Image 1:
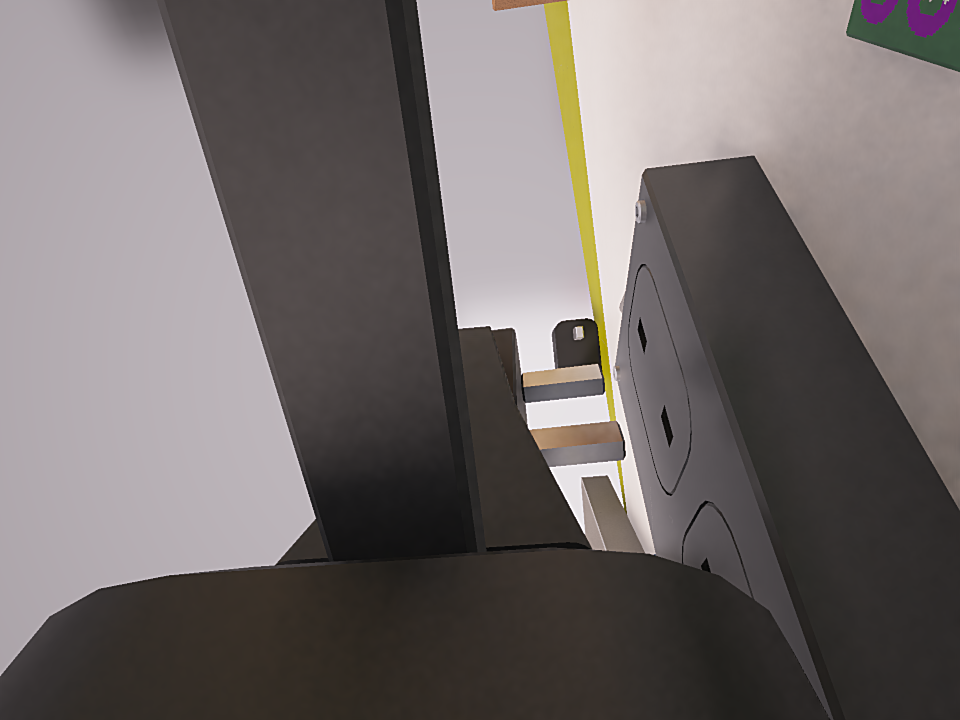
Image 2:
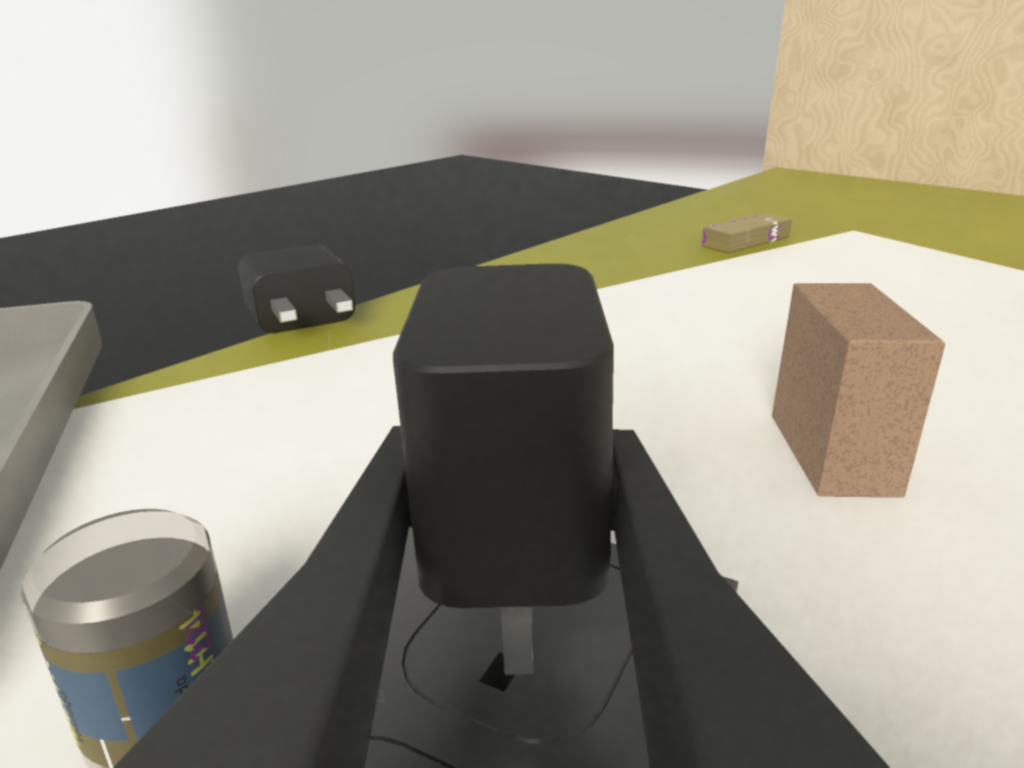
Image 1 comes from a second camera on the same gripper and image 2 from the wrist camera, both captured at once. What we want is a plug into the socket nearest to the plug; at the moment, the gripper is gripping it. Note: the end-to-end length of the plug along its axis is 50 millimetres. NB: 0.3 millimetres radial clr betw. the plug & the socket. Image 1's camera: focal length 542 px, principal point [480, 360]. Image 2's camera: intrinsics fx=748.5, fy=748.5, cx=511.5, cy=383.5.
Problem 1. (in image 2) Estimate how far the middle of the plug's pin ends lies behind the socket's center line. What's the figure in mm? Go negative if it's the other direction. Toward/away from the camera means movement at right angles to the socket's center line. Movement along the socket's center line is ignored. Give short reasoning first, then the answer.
Image 2: tip at [519, 607], socket at [532, 626]
Image 1: tip at [611, 406], socket at [653, 378]
Let g be the gap along the axis, d the offset away from image 2's camera, and s the offset to the right in image 2
s ≈ -2.1 mm
In image 2 it looks 2.8 mm out along the axis: 0.72 g + 0.69 d + 0.01 s = 2.8
In image 1 it looks 8.2 mm out along the axis: 0.97 g + 0.2 d - 0.12 s = 8.2
Solving: g = 9.4 mm, d = -5.7 mm
Answer: -5.7
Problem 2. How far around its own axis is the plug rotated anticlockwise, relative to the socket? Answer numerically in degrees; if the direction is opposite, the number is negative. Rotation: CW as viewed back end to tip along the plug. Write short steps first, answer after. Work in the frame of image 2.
Across its tip, its midline runs from [506, 607] to [532, 607]
Matched to the socket, that would run from [508, 604] to [530, 611]
So it's rolled about 27° anticlockwise
Answer: +27
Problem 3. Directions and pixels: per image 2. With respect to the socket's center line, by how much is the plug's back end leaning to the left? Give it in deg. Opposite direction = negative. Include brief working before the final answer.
Tip at [519, 607]
50 mm back along its center line: [504, 306]
If it were straight, that would be at [518, 309]
The difference has a component of 13.5 px to the left
At about 7.73 px/mm, that's 13.5 / 7.73 = 1.7 mm
Its back end leans asin(1.7 / 50) = 2° that way, so its tip points to the right
Answer: +2
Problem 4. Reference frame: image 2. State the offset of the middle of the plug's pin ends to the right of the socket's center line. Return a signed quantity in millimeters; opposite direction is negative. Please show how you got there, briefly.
Tip at [519, 607], socket at [532, 626]
Gap along the axis ≈ 9.4 mm
Pushed straight in, it lands at [519, 651]
Its miss has a component of 12.5 px to the left
Scale that way ≈ 5.99 px/mm
Offset = 12.5 / 5.99 = 2.1 mm
Answer: -2.1
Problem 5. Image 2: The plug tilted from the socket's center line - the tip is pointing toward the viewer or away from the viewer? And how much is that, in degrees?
toward, 1°
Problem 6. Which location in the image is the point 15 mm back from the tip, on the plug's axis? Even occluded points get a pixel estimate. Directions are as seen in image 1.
[534, 414]
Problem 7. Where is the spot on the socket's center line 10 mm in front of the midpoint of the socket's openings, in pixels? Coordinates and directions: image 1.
[603, 382]
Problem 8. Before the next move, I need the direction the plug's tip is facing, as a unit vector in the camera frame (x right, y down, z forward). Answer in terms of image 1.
[0.99, -0.12, -0.11]
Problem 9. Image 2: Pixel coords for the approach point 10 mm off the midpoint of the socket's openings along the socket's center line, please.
[532, 580]
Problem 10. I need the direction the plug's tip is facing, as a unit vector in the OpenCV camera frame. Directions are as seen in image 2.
[0.04, 0.91, 0.42]
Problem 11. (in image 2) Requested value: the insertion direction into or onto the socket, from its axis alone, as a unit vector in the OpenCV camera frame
[0.01, 0.90, 0.44]
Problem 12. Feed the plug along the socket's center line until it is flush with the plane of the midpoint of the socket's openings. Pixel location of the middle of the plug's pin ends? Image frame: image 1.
[661, 402]
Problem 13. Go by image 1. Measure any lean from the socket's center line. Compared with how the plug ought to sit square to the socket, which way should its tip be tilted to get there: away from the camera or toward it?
Away from the camera
